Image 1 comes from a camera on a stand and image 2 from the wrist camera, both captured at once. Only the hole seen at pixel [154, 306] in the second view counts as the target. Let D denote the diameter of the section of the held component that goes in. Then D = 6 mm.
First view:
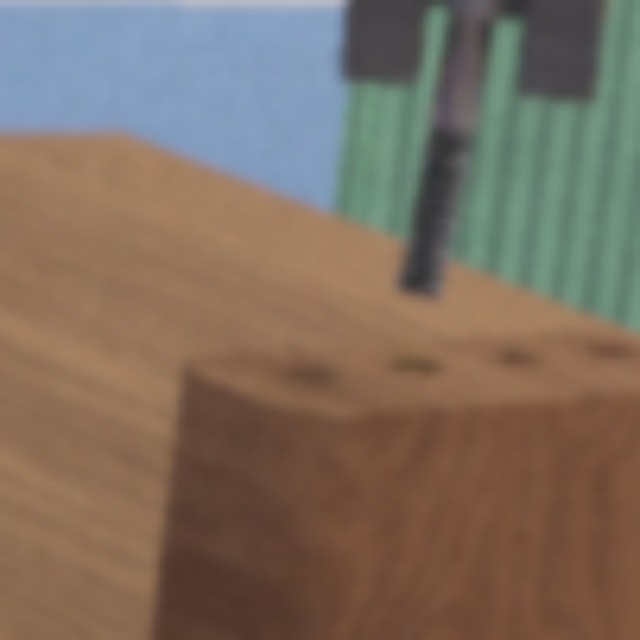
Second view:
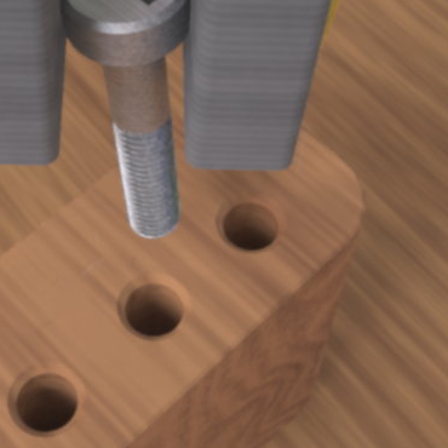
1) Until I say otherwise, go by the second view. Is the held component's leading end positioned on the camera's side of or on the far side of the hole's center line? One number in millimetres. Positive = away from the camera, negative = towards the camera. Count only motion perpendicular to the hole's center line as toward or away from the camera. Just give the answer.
6.1

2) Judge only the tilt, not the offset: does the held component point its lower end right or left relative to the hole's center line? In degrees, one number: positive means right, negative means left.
4

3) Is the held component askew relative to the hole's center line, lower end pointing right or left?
Right
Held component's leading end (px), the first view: (418, 292)
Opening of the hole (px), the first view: (409, 363)
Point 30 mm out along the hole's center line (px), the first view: (441, 113)
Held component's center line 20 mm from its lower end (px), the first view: (450, 125)
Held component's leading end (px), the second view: (154, 216)
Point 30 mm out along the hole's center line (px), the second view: (153, 160)
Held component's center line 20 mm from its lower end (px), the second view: (140, 110)
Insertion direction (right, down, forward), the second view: [0.02, 0.60, 0.80]
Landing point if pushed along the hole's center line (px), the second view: (154, 259)
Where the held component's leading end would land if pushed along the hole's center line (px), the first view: (407, 374)

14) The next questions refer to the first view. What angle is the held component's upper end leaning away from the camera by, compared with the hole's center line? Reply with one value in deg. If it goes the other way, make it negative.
0
